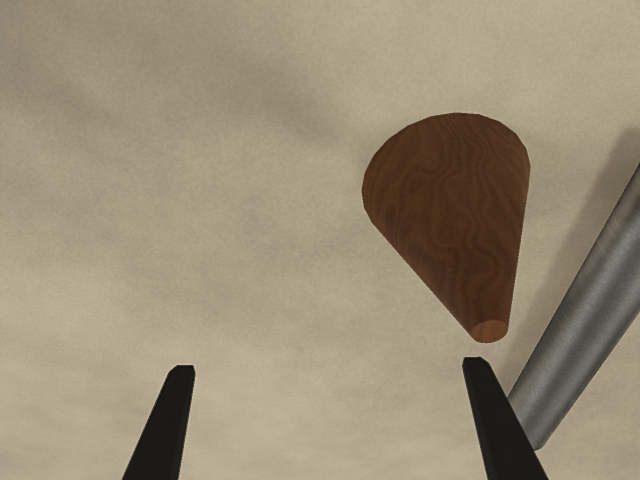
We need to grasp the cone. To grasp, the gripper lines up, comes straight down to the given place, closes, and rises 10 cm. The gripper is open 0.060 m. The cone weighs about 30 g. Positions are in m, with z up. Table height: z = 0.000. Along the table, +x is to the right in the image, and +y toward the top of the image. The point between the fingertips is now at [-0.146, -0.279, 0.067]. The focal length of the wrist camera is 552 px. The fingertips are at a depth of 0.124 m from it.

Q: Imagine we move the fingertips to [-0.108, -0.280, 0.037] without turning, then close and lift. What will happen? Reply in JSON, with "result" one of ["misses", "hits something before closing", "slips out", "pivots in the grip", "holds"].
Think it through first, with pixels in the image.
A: Open fingertips: [358, 272] and [584, 266]
Their height above the table: 0.037 m
Way in: clear.
The fingers overlap it by 0.021 m from their tips.
Width at the pads: 0.024 m
Once gripped, the pads press on it about 20° from head-on.
Weight: about 30 g
Center of mass: [455, 222], 0.001 m horizontally from the middle of where it's gripped
The pads can hold that.
Answer: {"result": "holds"}

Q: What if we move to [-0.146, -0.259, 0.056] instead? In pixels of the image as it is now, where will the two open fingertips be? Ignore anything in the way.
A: [188, 271] and [468, 263]

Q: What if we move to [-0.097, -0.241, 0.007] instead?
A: [397, 85] and [629, 78]
